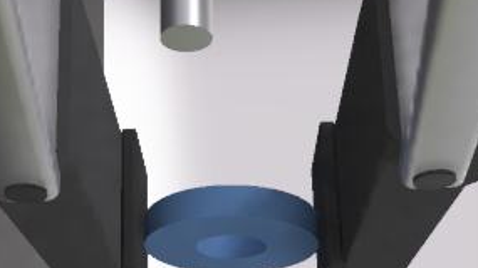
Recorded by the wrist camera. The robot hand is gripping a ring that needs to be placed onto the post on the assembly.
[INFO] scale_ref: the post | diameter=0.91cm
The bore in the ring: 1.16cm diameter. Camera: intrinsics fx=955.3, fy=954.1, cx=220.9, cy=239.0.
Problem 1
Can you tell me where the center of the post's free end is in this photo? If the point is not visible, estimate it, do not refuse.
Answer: (186, 38)
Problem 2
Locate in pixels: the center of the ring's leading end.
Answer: (231, 217)
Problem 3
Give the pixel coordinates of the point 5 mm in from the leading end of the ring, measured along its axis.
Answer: (231, 246)
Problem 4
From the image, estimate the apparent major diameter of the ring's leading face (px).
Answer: 172
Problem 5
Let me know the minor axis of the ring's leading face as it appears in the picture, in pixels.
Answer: 62
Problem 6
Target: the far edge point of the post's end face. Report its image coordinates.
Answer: (186, 52)
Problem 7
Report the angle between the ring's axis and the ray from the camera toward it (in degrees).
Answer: 69
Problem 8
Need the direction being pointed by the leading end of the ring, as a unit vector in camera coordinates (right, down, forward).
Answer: [0.00, -0.94, 0.34]
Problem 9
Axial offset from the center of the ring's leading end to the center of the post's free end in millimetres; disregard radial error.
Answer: 31.8 mm
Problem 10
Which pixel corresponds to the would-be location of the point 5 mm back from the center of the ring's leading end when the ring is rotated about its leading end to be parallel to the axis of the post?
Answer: (232, 246)
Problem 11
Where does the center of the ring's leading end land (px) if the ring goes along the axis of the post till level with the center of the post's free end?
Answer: (227, 48)
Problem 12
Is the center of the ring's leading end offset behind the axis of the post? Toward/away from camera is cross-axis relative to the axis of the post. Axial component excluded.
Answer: yes
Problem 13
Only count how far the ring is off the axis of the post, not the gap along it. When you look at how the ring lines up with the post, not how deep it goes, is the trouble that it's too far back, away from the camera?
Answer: Yes
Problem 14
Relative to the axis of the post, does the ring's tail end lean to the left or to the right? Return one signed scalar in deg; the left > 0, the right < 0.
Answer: 1
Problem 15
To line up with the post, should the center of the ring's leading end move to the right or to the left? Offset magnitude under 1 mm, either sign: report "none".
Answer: left
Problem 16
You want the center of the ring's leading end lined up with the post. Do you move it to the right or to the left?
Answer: left
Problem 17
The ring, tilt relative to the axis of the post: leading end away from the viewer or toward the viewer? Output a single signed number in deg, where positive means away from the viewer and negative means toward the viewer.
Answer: 1
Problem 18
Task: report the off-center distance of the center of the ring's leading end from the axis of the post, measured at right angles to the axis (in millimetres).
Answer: 8.0
